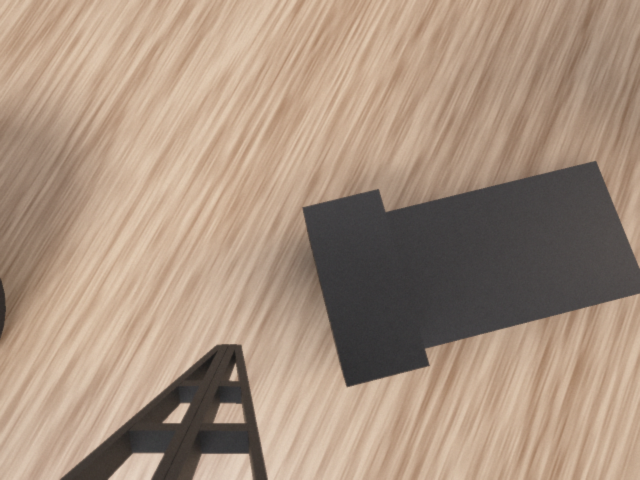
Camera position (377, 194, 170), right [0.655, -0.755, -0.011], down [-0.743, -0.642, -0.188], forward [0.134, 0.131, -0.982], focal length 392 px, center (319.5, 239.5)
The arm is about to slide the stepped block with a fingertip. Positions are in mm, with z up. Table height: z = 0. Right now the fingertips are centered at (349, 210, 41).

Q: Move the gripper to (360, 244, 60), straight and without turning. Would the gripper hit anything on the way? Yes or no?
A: No

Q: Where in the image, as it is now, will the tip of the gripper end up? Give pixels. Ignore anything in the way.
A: (152, 244)

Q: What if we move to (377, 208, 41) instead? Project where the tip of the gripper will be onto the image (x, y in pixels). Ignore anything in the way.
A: (291, 285)

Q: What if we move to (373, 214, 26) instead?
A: (274, 287)
